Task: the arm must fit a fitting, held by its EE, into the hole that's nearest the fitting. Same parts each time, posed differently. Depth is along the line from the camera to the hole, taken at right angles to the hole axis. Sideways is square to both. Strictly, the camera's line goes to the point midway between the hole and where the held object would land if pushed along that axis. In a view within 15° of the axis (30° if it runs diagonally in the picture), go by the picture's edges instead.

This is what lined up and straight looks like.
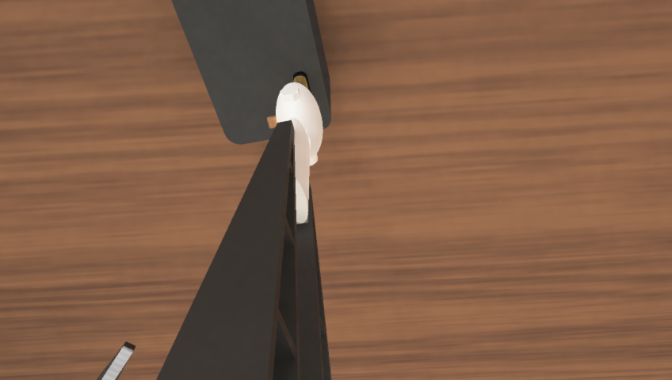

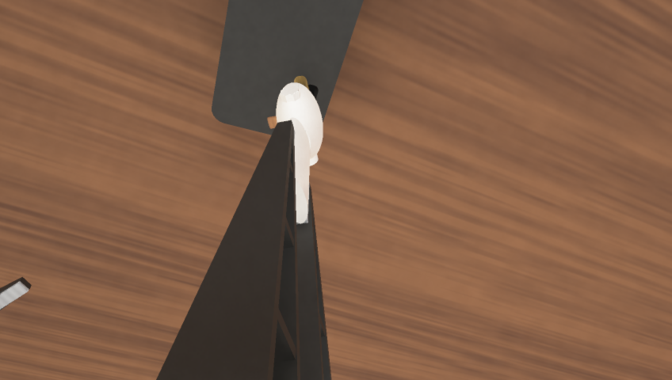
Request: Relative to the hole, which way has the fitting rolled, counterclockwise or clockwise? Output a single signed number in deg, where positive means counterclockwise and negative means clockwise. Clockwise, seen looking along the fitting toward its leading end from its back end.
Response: 27.9
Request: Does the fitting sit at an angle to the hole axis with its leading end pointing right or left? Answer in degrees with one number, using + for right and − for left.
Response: 0.0
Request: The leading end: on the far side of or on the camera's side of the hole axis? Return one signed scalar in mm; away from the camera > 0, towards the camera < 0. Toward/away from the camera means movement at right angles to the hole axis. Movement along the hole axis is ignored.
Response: -6
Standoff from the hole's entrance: 4 mm

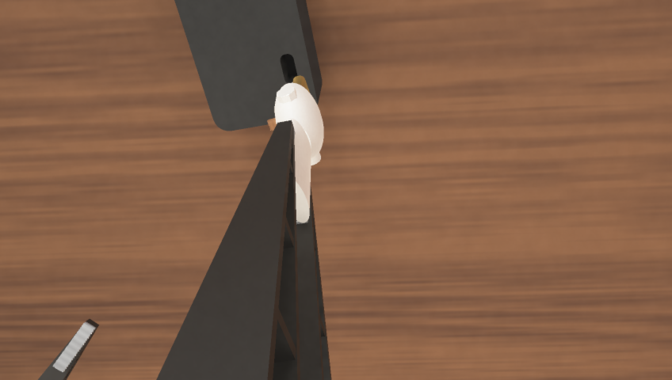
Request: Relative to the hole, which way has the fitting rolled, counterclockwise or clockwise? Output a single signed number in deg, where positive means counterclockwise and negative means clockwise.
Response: 5.1
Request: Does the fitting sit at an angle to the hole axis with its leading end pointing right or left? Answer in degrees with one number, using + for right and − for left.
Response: -7.3
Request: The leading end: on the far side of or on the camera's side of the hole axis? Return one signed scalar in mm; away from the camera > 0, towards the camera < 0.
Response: 2
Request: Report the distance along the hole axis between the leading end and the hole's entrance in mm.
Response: Hard to tell when looking along the axis: probably 7 to 27 mm. A look from the side would help.

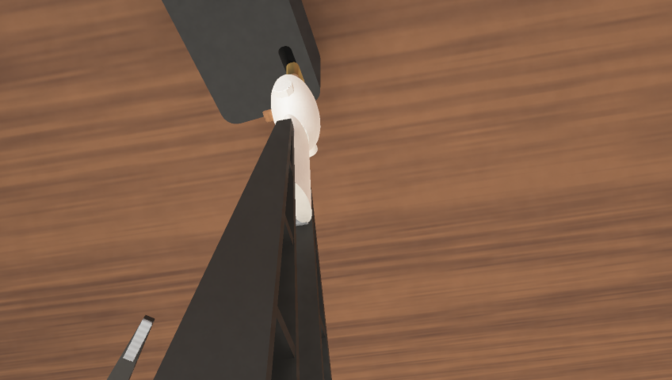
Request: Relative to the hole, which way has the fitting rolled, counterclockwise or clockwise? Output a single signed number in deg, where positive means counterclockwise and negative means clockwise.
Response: -1.8
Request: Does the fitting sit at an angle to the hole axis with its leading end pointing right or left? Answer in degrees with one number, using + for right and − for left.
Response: -3.4
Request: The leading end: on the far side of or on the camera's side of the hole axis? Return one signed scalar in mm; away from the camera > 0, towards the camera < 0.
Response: -2
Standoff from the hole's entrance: 16 mm

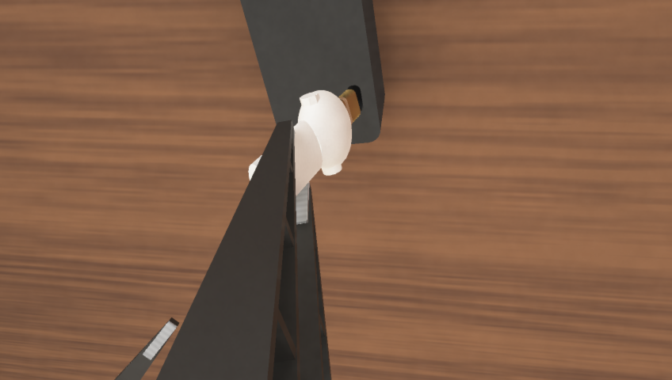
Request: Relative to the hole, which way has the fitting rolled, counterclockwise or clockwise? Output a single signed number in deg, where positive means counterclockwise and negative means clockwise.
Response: 7.7
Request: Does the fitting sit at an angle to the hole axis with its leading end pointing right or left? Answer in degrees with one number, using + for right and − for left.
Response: 15.1
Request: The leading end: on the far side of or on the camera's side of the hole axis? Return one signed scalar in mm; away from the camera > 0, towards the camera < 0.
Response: -4
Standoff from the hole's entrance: 13 mm

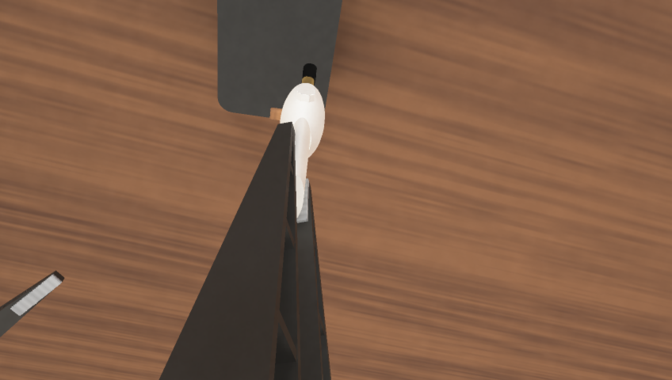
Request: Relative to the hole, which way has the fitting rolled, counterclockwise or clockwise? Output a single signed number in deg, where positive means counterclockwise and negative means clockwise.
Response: 0.0
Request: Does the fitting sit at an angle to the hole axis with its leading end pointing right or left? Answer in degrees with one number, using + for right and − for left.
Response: 0.0
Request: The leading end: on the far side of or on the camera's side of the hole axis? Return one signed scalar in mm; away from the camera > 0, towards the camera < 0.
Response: 0
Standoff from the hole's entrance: 11 mm

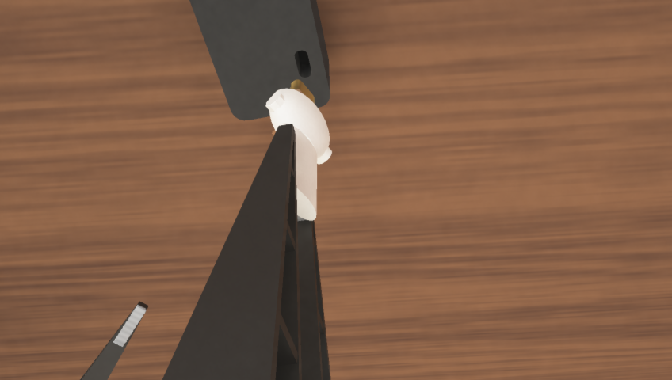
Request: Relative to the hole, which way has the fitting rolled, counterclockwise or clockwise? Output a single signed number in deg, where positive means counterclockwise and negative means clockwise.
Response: 24.9
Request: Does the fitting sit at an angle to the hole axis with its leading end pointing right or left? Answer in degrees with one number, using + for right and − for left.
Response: 0.2
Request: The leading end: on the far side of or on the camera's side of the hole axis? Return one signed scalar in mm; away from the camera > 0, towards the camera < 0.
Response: 2
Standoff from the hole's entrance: 20 mm

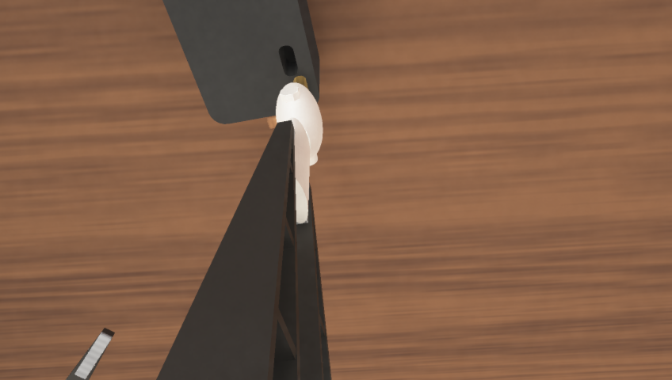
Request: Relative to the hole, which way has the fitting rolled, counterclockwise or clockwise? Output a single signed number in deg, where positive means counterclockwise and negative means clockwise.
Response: 0.0
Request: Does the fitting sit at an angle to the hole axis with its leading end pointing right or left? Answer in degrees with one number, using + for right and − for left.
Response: 0.0
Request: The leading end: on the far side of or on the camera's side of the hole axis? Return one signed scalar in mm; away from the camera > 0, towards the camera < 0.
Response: 10
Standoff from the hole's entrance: 1 mm
